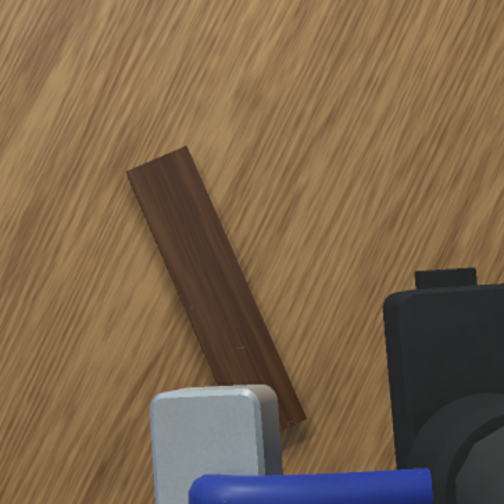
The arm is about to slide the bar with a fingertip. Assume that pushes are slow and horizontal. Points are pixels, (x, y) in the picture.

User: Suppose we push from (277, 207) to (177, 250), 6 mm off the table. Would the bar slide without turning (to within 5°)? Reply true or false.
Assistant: false
